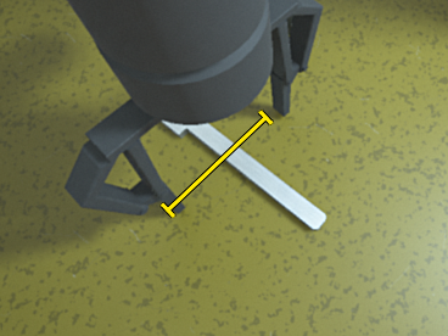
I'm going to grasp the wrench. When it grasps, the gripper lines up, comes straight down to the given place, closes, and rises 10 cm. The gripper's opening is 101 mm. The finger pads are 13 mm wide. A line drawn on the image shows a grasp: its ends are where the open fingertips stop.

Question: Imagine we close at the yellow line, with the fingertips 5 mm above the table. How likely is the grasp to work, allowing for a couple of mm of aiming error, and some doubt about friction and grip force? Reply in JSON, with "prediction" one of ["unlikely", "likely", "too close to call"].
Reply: {"prediction": "likely"}
